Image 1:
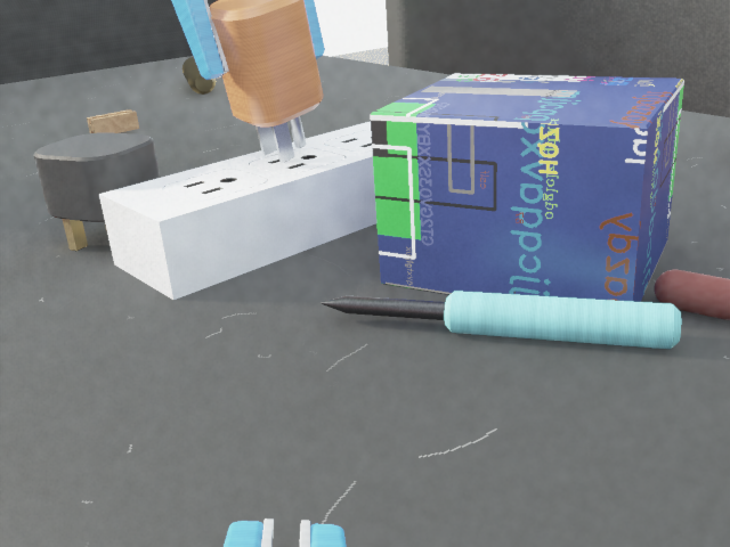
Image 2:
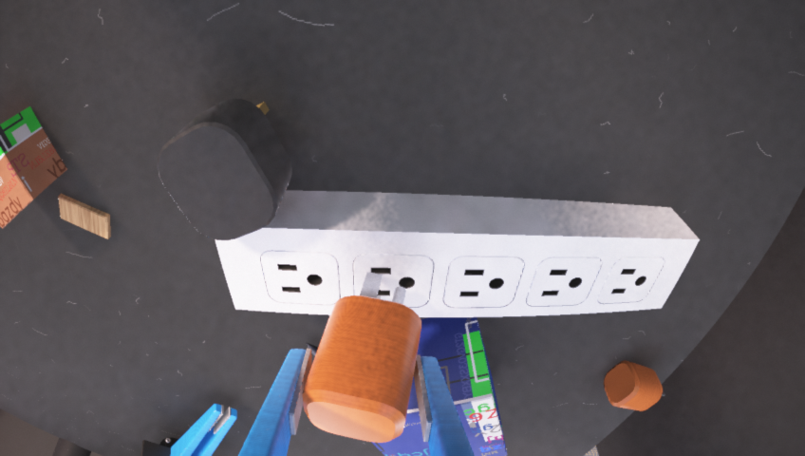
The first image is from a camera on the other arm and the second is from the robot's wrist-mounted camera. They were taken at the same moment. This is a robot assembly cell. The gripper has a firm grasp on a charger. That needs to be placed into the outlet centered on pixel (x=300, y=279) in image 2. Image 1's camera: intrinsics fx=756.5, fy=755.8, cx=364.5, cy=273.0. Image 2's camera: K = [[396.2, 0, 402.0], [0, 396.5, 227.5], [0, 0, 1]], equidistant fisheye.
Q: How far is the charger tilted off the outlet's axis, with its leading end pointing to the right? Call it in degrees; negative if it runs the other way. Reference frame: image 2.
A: 9.9
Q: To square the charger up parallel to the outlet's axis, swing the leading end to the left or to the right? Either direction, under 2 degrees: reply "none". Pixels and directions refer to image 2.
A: Left
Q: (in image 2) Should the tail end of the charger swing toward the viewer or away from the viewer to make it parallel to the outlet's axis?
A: Toward
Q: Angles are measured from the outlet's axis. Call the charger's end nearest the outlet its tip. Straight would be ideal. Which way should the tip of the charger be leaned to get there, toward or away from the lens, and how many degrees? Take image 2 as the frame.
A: Away from the lens, 4.6°
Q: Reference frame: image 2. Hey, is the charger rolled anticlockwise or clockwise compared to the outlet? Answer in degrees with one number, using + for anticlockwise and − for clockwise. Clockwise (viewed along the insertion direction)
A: -2.7
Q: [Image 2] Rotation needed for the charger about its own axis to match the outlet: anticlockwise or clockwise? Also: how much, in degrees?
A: Anticlockwise, 2.7 degrees
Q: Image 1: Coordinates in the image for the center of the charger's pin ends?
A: x=289, y=151
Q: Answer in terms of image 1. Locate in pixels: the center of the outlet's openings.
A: x=215, y=183
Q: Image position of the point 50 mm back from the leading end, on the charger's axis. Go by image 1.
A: x=259, y=28
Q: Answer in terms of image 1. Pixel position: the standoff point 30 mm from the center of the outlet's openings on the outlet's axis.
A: x=202, y=104
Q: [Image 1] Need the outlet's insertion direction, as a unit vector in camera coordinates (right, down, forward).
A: [0.07, 0.91, 0.41]
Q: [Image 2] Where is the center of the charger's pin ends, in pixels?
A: x=386, y=287
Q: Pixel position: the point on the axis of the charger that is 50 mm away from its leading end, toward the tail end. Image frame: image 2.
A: x=358, y=394
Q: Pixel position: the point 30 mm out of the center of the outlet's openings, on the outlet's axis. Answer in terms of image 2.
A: x=288, y=334
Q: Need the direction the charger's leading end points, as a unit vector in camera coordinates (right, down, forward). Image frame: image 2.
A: [0.16, -0.61, 0.78]
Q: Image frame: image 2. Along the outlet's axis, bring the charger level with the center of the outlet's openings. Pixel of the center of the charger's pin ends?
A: x=386, y=280
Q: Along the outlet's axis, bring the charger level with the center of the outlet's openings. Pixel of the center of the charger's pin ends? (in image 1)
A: x=290, y=161
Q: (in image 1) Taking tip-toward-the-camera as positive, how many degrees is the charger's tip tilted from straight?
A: -8.3 degrees
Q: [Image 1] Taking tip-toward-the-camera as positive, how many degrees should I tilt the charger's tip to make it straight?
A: 8.3 degrees
